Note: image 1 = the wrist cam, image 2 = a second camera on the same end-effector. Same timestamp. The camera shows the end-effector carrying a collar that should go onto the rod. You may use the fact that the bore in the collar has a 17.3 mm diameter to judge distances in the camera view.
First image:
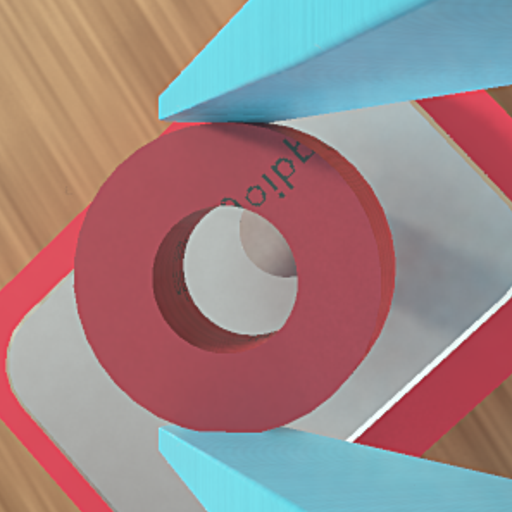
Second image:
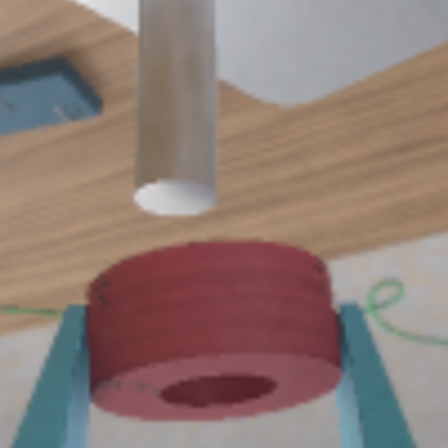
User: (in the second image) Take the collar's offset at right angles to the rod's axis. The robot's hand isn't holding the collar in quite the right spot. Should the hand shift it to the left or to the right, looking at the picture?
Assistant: It should shift it to the left.

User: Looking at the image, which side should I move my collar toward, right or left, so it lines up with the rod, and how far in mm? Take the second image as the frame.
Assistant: Left, 4.9 mm

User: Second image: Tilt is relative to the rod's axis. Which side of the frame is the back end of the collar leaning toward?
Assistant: Right

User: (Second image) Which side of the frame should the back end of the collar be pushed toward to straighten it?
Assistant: Left

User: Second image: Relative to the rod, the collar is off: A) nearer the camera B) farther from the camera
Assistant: B

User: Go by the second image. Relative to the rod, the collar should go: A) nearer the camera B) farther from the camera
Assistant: A

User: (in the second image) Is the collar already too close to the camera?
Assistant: No
